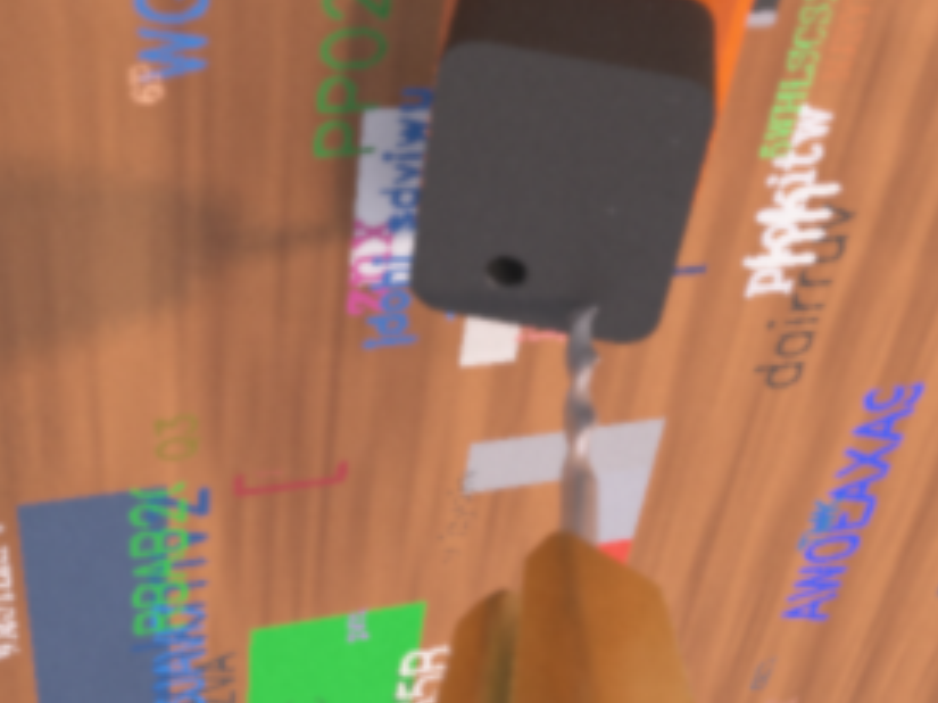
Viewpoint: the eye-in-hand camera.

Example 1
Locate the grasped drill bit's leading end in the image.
(582, 313)

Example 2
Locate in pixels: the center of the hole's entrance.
(506, 273)

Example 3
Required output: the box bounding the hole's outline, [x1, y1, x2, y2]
[486, 258, 526, 288]

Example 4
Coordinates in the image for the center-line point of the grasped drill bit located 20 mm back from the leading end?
(580, 414)

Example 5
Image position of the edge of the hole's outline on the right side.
(526, 276)

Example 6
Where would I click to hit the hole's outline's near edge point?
(507, 258)

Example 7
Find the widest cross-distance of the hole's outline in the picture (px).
40

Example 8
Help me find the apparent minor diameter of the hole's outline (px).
29

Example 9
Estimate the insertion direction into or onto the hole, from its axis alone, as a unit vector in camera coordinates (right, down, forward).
[0.09, -0.53, 0.84]

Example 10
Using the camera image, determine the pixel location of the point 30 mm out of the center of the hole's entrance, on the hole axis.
(475, 454)

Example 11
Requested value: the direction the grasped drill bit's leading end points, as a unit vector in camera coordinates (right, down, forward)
[0.03, -0.41, 0.91]

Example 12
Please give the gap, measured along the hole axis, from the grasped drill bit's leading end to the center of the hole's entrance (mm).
0

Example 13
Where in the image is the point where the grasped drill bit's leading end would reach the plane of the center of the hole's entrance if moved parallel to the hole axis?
(582, 310)

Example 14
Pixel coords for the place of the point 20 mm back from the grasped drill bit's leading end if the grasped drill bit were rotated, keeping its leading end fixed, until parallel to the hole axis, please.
(570, 430)

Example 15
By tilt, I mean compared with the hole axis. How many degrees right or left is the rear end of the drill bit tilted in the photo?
3° right.

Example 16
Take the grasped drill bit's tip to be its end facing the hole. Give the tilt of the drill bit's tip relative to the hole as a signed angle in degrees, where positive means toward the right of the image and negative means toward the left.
-3°

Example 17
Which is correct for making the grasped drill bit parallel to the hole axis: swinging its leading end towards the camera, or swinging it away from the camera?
Towards

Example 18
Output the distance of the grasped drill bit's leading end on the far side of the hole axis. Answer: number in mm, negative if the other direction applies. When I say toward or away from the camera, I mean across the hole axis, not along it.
5

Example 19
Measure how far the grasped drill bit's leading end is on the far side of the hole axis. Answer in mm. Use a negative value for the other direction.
5
